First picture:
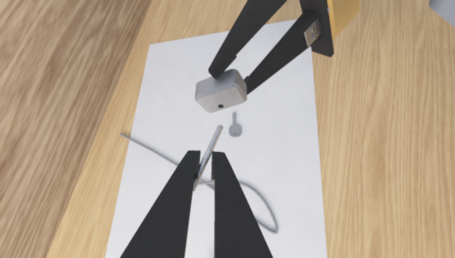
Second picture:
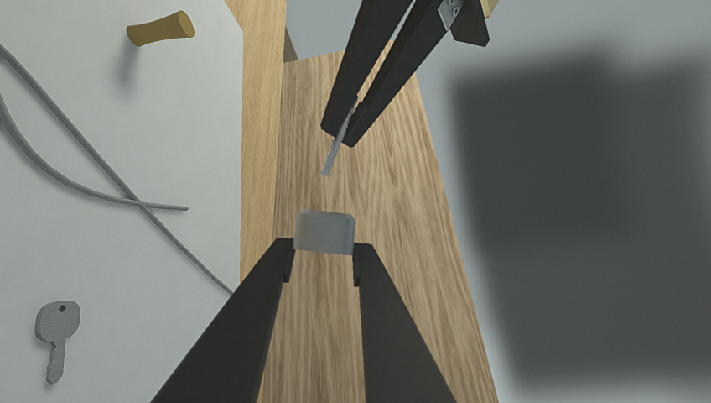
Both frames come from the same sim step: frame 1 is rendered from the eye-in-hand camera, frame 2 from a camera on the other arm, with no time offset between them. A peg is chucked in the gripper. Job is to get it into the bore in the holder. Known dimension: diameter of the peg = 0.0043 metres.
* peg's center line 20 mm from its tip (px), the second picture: (337, 140)
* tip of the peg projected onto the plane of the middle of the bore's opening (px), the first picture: (221, 105)
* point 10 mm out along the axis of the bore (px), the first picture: (220, 116)
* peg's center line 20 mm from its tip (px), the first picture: (210, 149)
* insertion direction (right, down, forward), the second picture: [-0.10, 0.98, -0.17]
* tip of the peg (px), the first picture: (220, 126)
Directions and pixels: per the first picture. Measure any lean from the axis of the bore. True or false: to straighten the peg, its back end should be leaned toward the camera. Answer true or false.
false
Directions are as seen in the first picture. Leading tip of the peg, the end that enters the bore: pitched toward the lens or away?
Away
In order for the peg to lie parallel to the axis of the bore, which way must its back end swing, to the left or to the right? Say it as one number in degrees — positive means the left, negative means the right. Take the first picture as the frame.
-19
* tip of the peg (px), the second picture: (324, 173)
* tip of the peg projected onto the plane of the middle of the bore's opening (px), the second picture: (319, 215)
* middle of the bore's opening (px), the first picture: (220, 106)
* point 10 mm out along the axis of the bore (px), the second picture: (319, 194)
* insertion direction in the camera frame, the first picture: [0.01, -0.85, 0.52]
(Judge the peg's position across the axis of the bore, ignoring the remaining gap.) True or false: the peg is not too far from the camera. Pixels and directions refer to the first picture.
True
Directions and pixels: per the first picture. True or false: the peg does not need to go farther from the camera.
False
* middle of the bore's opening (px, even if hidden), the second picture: (317, 215)
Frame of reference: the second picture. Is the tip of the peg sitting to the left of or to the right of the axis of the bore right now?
right
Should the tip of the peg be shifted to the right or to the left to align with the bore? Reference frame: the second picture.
left
